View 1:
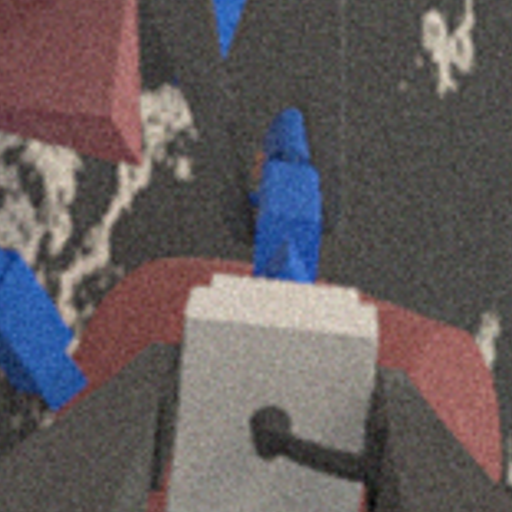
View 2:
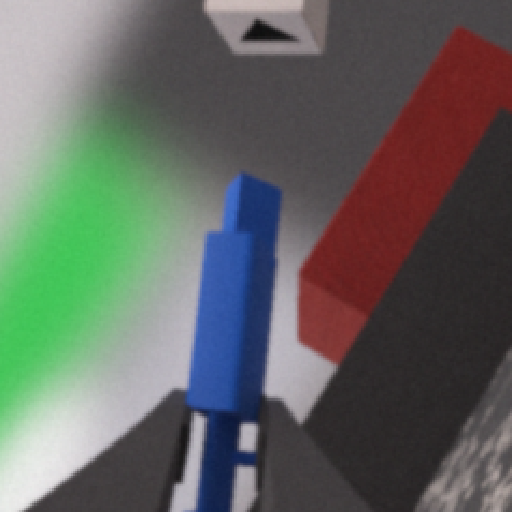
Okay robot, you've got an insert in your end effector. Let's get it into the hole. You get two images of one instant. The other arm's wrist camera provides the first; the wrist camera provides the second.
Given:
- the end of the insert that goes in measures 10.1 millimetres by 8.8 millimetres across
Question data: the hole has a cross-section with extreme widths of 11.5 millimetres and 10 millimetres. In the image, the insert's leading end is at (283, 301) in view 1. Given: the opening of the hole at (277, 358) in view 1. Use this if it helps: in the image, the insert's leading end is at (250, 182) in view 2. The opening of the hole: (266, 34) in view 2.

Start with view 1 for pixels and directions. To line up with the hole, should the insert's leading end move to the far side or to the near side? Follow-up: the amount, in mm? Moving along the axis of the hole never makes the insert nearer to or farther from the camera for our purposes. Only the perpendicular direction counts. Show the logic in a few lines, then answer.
View 1: tip at (283, 301), hole at (277, 358)
View 2: tip at (250, 182), hole at (266, 34)
Let g be the gap along the axis, d the offset away from view 1's camera, and s the offset to the right in view 1
s ≈ 0.0 mm
In view 1 it looks 7.7 mm out along the axis: 0.29 g - 0.96 d = 7.7
In view 2 it looks 25.1 mm out along the axis: 0.93 g + 0.36 d + 0.11 s = 25.1
Solving: g = 26.9 mm, d = 0.1 mm
Answer: 0.1 mm to the near side

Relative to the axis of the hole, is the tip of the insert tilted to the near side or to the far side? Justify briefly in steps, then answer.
Tip at (283, 301)
50 mm back along its center line: (286, 198)
If it were straight, that would be at (291, 225)
The difference has a component of 26.3 px to the near side
At about 5.91 px/mm, that's 26.3 / 5.91 = 4.5 mm
Its back end leans asin(4.5 / 50) = 5° that way, so its tip points to the far side
Answer: Far side

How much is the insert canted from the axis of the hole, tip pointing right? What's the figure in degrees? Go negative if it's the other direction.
1
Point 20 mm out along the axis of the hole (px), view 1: (282, 314)
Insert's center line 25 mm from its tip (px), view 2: (234, 323)
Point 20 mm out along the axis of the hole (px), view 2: (254, 143)
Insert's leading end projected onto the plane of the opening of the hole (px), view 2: (266, 34)
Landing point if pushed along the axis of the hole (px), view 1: (277, 359)
